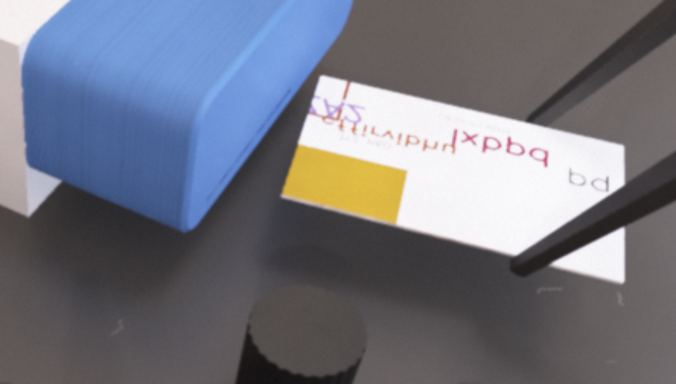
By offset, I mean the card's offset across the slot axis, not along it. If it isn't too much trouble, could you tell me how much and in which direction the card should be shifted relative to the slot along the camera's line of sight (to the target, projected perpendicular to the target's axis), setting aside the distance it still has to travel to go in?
5.5 mm toward the camera

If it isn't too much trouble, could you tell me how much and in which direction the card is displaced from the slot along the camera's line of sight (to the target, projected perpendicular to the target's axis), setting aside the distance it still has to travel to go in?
5.5 mm away from the camera

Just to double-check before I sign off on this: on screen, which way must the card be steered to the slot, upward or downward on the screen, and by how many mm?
Downward, 7.1 mm

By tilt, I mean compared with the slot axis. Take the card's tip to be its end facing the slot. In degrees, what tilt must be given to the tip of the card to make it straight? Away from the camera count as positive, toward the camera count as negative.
+9°

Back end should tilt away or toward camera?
toward

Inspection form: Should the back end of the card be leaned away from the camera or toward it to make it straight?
The back end should be leaned 9° toward the camera.

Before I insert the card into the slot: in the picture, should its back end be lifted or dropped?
Dropped

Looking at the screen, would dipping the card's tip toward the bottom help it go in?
No
